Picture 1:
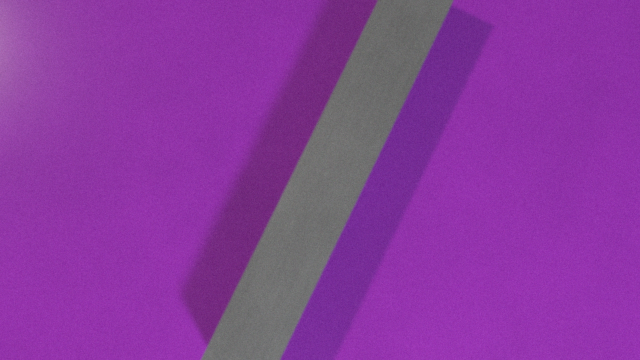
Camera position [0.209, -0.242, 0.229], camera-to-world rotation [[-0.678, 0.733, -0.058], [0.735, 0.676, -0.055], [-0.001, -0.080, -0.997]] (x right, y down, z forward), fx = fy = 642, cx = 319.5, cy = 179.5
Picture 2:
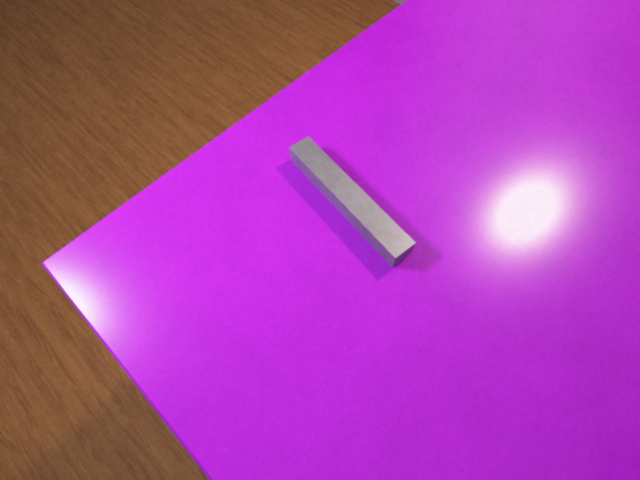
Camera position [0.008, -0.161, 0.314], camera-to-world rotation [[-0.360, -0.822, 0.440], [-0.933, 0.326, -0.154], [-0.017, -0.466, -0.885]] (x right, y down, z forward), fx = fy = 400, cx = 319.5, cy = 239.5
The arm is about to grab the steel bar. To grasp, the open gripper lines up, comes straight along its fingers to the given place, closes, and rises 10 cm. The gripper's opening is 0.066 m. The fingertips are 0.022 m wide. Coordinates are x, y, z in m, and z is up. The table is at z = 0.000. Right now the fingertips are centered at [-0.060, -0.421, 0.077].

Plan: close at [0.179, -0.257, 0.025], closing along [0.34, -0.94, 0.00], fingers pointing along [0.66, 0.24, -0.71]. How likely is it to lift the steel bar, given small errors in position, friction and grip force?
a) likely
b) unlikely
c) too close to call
a
